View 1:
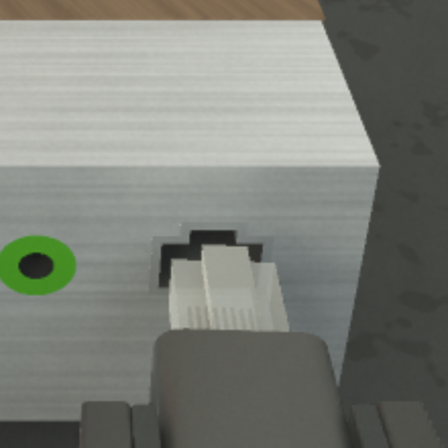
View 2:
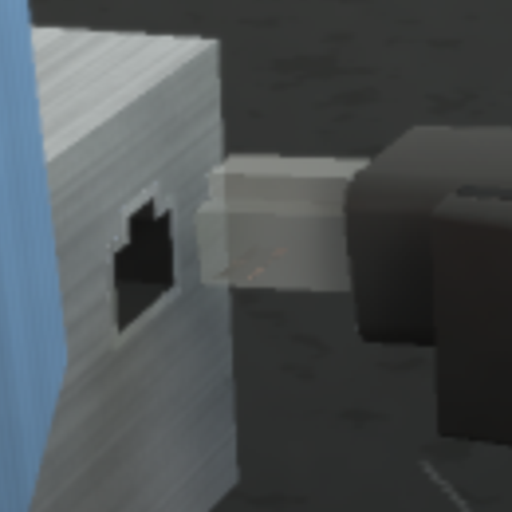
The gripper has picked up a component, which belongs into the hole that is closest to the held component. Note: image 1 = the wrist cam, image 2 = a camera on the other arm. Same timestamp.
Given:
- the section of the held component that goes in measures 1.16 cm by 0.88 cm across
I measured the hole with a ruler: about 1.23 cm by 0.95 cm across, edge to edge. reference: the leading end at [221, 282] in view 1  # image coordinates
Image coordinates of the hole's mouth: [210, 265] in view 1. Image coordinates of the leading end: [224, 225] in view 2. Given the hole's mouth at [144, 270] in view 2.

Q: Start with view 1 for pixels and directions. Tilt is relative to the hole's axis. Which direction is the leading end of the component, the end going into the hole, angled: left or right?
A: right
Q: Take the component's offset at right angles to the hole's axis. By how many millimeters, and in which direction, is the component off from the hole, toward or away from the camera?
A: 4.8 mm toward the camera
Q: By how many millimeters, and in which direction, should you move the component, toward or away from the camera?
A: 4.8 mm away from the camera
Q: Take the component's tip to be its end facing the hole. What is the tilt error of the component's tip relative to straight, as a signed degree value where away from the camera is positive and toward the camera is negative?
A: +4°
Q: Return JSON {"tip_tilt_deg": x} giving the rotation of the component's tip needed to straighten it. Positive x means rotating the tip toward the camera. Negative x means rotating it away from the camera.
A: {"tip_tilt_deg": 4}
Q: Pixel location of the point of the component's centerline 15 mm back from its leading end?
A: [236, 380]
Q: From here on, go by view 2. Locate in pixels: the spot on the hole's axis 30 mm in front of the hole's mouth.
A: [473, 301]
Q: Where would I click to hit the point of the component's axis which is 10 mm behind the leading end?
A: [332, 229]
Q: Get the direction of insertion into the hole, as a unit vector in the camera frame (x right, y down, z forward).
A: [-0.95, -0.05, 0.30]
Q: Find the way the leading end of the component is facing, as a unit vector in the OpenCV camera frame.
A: [-0.94, -0.01, 0.35]
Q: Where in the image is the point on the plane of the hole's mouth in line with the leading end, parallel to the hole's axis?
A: [140, 217]
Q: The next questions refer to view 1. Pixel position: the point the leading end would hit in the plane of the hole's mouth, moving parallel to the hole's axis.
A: [211, 235]
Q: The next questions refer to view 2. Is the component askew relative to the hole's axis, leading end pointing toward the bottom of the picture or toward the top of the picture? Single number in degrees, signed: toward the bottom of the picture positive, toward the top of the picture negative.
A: 2
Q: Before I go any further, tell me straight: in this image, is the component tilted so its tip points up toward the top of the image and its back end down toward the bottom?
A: No
